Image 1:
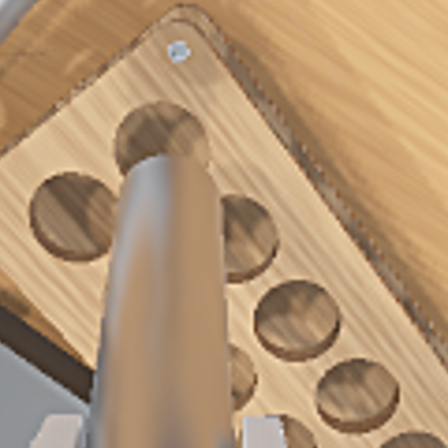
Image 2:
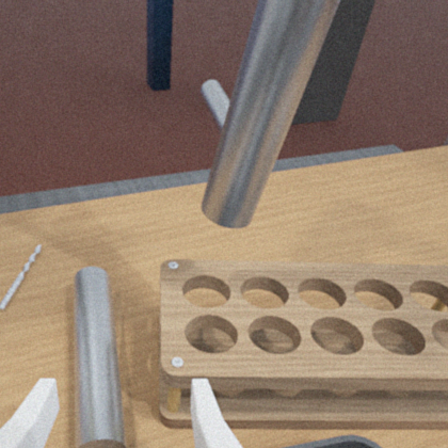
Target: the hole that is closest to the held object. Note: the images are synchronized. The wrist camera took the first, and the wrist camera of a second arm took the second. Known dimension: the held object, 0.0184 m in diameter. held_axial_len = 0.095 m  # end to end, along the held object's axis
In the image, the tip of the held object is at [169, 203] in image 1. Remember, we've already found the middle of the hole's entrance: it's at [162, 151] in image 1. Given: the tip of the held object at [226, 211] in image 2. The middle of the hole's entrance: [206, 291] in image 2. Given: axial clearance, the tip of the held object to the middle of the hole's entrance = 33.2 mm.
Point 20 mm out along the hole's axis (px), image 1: [153, 176]
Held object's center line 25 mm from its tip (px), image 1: [167, 271]
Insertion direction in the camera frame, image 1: [-0.02, -0.48, 0.88]
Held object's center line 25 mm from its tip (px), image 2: [251, 137]
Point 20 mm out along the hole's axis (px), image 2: [212, 248]
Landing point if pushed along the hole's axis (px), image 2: [214, 287]
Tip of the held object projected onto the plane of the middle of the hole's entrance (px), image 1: [181, 158]

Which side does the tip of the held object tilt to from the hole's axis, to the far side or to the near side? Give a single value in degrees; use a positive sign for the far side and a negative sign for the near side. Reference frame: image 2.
1

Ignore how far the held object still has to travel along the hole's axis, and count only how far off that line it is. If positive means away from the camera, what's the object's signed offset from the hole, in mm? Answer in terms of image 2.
+2.8 mm

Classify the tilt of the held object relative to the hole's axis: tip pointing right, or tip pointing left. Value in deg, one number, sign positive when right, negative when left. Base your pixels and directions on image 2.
-9

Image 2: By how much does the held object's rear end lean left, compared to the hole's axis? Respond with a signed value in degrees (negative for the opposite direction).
-9

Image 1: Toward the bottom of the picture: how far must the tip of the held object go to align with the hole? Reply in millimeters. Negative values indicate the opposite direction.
-1.4

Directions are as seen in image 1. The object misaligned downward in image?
Yes
